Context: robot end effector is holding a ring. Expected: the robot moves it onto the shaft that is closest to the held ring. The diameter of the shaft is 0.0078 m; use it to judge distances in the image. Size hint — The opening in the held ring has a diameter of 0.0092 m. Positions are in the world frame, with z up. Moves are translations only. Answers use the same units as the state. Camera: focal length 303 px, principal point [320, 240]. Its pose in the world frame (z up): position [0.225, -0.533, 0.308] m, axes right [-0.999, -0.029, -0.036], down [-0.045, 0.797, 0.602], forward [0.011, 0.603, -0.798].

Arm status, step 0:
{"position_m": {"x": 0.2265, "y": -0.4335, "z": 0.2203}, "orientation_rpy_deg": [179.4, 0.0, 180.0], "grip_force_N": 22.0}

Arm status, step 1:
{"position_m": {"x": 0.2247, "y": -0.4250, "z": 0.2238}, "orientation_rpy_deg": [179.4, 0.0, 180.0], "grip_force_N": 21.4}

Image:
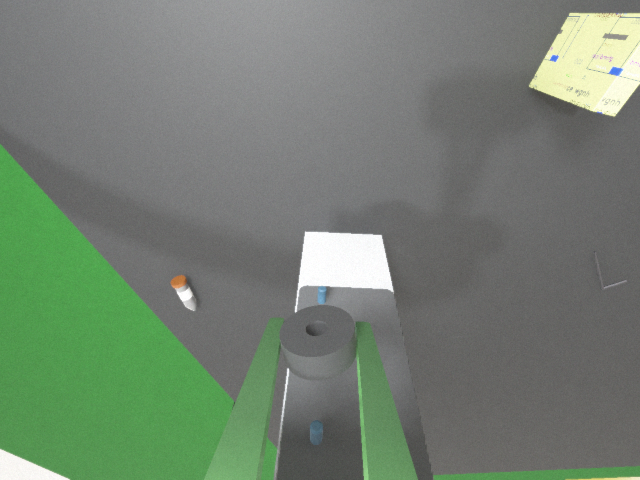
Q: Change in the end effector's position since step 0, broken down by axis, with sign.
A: {"x": -0.0018, "y": 0.0085, "z": 0.0035}
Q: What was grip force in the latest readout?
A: 21.4 N
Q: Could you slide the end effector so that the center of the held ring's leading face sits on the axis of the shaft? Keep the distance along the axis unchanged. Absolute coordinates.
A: {"x": 0.2246, "y": -0.4250, "z": 0.2210}
